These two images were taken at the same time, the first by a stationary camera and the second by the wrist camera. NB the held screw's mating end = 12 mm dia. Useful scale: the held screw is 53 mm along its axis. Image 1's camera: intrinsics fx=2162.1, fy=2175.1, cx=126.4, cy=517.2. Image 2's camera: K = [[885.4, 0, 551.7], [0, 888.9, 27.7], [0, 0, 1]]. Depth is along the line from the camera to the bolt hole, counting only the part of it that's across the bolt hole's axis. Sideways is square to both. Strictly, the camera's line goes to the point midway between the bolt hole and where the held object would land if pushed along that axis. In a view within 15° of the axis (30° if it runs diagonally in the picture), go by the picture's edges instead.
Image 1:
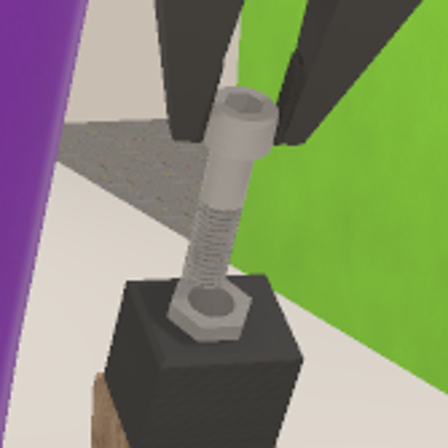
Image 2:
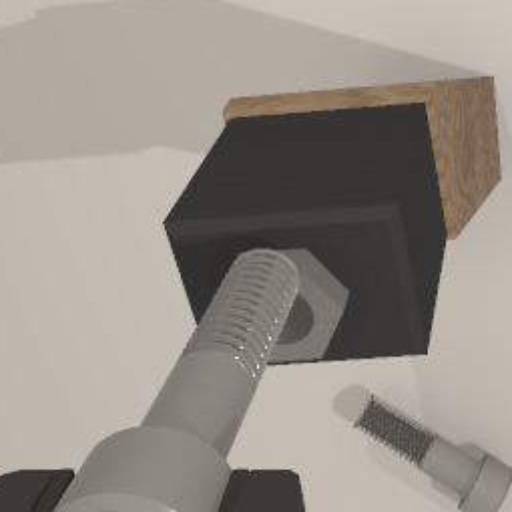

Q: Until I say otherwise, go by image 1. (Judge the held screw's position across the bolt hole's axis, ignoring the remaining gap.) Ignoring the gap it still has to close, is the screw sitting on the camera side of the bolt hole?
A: No
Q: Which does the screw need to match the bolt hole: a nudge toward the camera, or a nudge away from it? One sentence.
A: It needs a nudge toward the camera.
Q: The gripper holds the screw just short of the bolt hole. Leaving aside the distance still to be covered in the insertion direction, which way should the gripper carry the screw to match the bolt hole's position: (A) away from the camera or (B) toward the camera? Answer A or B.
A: B
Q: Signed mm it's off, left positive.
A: 3.7 mm
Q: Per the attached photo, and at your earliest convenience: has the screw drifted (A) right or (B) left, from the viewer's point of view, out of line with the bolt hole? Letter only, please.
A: B
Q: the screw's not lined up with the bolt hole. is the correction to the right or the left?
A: to the right
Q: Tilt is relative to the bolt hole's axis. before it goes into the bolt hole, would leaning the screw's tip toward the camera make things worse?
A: yes
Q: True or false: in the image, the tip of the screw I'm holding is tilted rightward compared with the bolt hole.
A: True
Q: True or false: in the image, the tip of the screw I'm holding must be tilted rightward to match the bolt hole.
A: False
